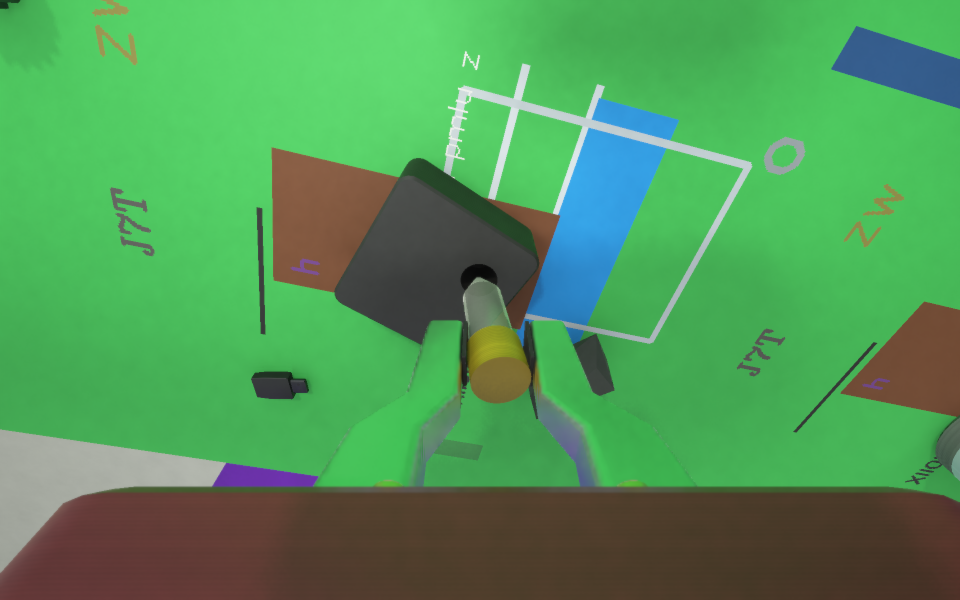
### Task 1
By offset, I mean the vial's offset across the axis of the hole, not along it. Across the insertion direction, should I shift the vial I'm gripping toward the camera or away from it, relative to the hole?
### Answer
I should shift it away from the camera.
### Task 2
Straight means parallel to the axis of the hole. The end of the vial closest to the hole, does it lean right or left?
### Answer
It leans left.
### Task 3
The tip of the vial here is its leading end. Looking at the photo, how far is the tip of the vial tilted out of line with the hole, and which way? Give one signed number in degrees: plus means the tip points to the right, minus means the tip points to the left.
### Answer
-7°
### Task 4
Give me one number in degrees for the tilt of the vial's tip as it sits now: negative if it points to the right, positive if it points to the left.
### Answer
+7°
